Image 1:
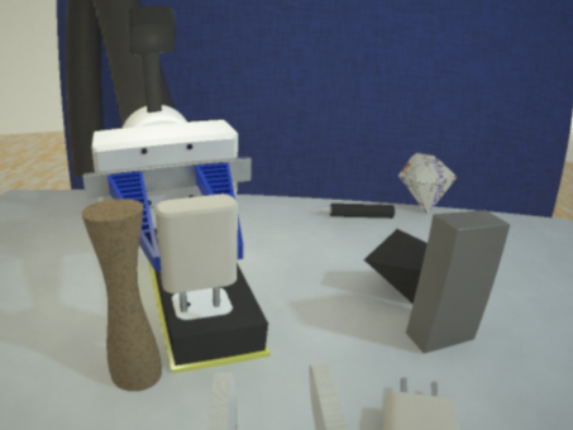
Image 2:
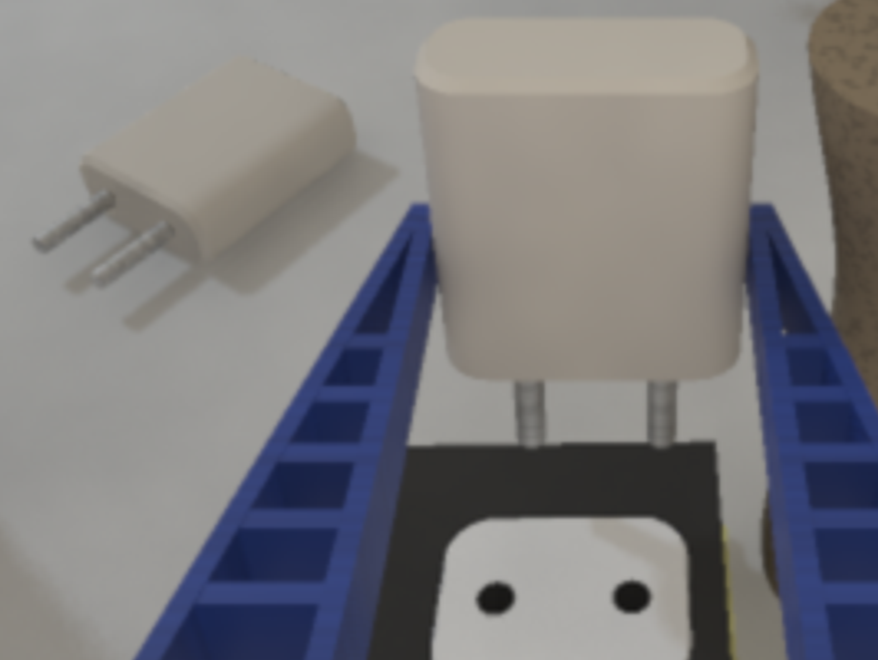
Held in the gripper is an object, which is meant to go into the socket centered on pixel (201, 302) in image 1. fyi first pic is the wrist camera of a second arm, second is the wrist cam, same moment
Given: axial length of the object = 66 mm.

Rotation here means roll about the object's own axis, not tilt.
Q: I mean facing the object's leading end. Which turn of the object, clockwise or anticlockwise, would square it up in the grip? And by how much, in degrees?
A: 0°
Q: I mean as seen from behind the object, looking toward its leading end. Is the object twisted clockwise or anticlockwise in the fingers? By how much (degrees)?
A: 0°
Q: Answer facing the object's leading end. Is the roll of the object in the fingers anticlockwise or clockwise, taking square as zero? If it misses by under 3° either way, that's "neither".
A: neither
